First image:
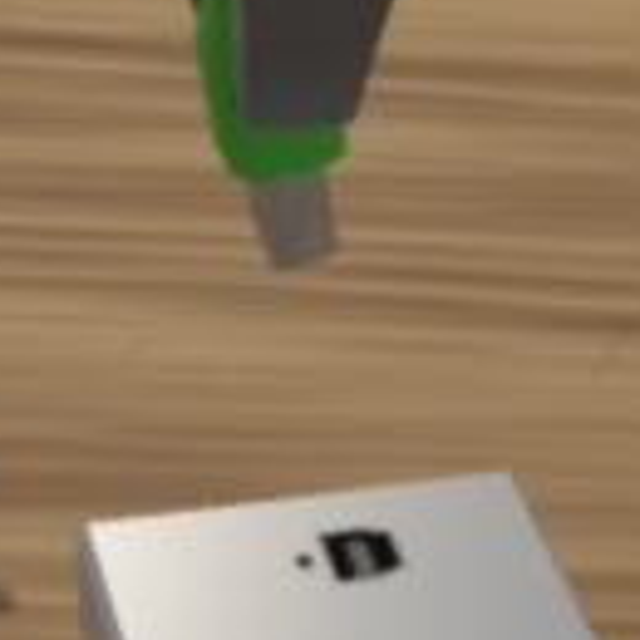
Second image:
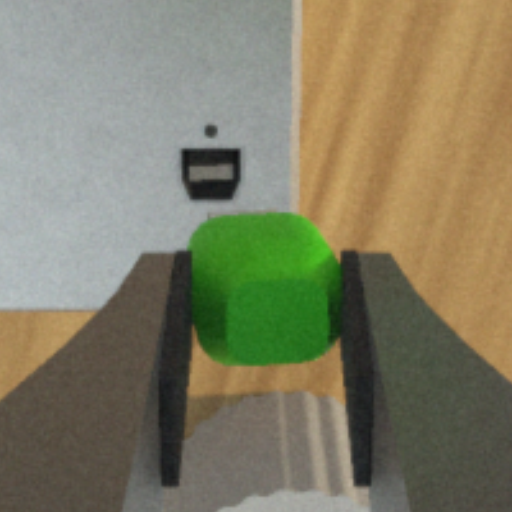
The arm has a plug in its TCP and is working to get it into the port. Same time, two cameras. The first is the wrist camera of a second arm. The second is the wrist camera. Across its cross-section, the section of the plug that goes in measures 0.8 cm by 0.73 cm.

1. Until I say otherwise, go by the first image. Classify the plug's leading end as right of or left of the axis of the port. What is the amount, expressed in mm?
7.9 mm left

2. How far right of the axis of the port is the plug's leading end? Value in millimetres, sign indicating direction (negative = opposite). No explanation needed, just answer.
-7.9

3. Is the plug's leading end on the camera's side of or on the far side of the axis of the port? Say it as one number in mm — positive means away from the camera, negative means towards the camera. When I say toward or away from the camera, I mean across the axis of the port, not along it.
1.9

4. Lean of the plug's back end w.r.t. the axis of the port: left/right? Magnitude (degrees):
10° left

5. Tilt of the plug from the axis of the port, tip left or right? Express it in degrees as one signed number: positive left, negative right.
-10

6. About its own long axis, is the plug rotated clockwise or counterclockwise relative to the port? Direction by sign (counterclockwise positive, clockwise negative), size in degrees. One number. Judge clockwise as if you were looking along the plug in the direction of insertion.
1
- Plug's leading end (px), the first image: (299, 249)
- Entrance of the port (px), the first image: (362, 553)
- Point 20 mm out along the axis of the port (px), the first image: (368, 411)
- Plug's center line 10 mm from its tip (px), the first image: (283, 164)
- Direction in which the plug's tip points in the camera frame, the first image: [0.08, 0.78, 0.62]
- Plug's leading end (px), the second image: (242, 240)
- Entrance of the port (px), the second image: (211, 174)
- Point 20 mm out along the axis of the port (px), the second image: (209, 230)
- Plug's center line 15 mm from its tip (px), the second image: (258, 277)
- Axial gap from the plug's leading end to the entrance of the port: 39.3 mm
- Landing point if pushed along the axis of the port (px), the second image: (238, 128)
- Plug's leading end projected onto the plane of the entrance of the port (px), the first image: (293, 541)

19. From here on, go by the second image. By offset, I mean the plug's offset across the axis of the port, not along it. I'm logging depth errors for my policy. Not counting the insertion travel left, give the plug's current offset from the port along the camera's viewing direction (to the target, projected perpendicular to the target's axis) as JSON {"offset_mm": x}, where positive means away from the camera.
{"offset_mm": -7.1}

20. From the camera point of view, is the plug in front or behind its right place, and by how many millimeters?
In front, 7.1 mm
